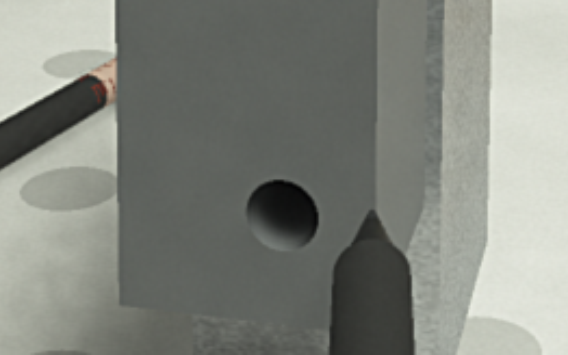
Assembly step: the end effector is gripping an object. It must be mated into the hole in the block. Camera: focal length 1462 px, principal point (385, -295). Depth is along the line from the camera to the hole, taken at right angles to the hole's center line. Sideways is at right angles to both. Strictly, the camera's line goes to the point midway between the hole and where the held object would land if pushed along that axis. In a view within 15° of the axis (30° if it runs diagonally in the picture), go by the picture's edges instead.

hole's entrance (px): (282, 215)
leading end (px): (372, 212)
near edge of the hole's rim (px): (298, 184)
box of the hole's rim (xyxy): [246, 179, 318, 251]
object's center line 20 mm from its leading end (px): (371, 327)
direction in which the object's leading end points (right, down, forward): [-0.01, -0.14, 0.99]
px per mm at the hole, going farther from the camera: 9.1
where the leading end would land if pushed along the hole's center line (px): (375, 205)
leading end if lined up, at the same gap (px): (278, 222)
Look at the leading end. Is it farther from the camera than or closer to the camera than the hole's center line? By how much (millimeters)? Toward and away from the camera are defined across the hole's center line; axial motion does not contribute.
closer, 6 mm
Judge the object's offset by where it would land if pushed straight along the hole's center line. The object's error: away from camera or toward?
Toward the camera.
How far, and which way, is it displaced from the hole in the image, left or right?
8 mm right
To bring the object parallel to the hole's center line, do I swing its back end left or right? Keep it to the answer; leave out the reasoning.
left
